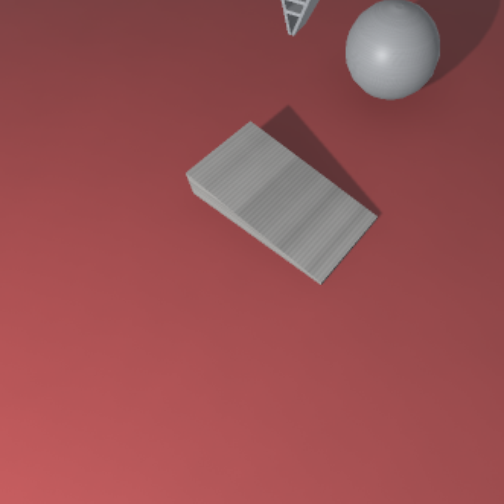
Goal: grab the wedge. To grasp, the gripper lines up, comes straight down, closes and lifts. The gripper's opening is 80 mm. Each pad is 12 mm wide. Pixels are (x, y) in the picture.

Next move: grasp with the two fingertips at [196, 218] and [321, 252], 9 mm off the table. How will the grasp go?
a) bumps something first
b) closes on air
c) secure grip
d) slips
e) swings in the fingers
d
